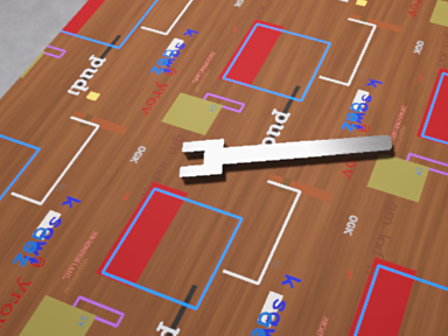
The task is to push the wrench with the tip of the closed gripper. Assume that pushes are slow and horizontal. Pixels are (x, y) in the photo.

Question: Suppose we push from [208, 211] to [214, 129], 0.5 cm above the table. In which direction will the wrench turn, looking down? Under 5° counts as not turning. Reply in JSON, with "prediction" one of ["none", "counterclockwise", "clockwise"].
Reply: {"prediction": "clockwise"}
